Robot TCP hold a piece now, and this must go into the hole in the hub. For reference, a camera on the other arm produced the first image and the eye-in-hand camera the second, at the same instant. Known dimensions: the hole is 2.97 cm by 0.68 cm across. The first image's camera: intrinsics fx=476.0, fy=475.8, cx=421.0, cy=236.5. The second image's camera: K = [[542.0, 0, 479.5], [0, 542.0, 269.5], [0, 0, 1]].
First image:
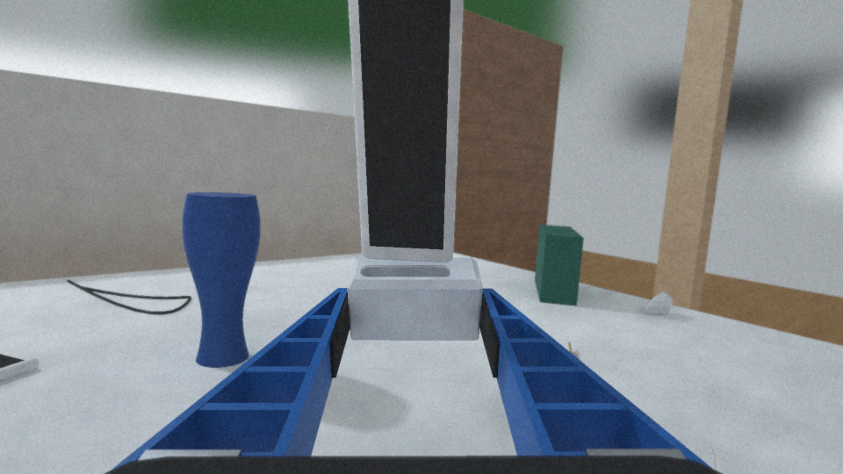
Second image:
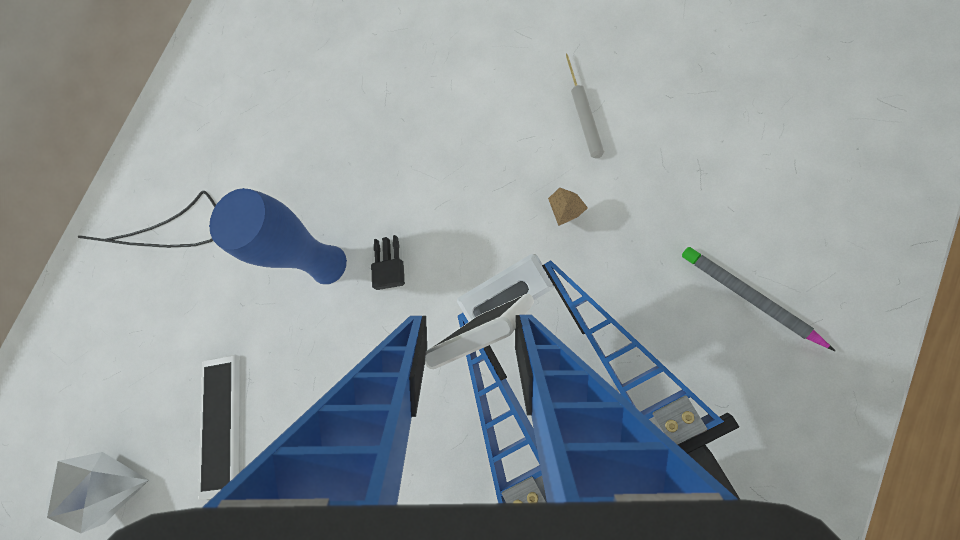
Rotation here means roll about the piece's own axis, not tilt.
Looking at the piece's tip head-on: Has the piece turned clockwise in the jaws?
Yes

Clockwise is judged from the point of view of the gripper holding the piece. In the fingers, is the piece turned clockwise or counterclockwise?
Counterclockwise
